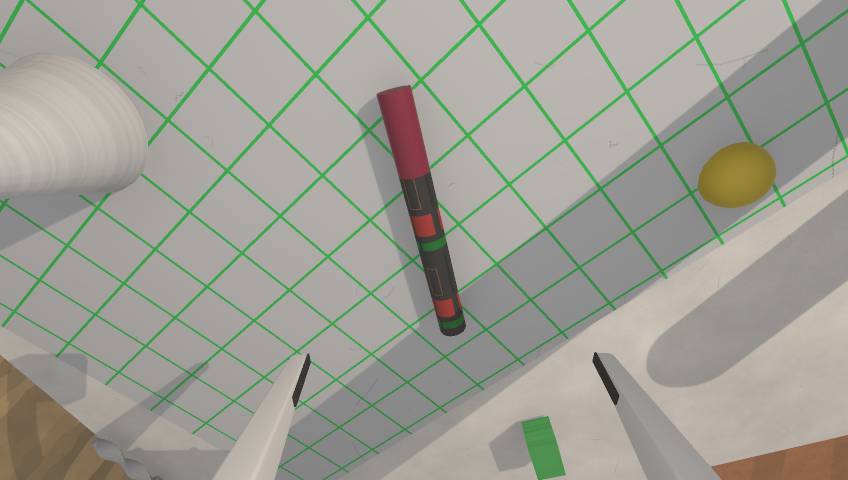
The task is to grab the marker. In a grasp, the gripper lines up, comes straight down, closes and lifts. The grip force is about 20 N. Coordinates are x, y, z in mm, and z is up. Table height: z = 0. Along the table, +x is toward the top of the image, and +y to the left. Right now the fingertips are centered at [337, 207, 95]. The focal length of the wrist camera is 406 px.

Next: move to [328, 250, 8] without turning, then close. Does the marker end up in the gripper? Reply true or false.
true

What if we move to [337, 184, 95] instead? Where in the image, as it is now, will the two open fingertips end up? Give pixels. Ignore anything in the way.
[377, 357] and [659, 356]

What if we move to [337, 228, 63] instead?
[280, 302] and [516, 301]

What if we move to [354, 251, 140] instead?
[65, 444] and [490, 441]

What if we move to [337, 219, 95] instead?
[277, 358] and [560, 356]

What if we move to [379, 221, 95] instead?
[247, 256] and [574, 254]

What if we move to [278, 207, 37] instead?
[350, 362] and [532, 361]

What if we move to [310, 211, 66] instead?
[326, 356] and [548, 355]

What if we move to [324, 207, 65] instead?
[331, 331] and [560, 330]
